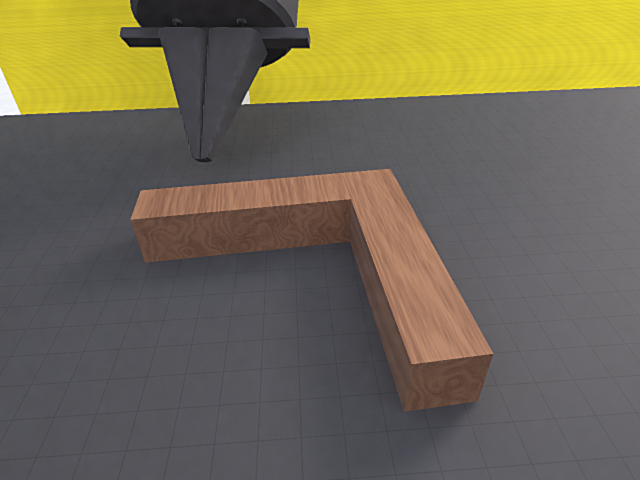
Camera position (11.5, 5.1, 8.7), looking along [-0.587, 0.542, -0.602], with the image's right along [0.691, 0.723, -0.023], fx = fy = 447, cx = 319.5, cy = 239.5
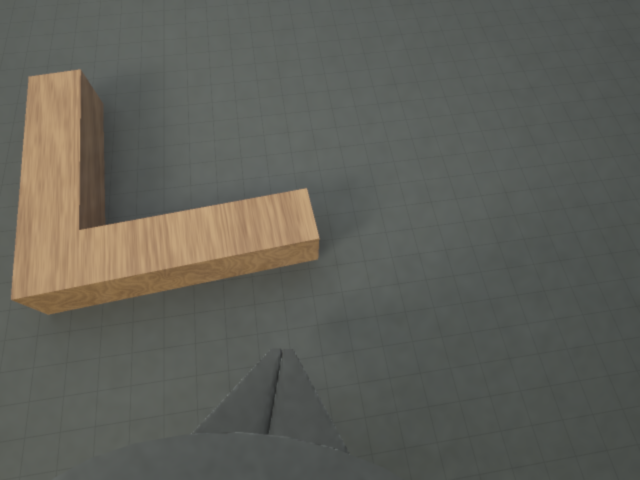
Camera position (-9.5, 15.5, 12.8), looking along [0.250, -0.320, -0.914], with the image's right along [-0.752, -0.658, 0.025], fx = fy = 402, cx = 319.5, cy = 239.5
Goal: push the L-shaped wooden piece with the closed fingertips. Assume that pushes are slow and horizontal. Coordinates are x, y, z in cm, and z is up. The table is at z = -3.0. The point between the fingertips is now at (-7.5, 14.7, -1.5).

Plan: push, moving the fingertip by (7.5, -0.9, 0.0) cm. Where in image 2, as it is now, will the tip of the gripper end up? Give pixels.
(159, 210)

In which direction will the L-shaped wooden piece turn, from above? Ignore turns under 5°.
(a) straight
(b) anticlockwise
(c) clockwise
b
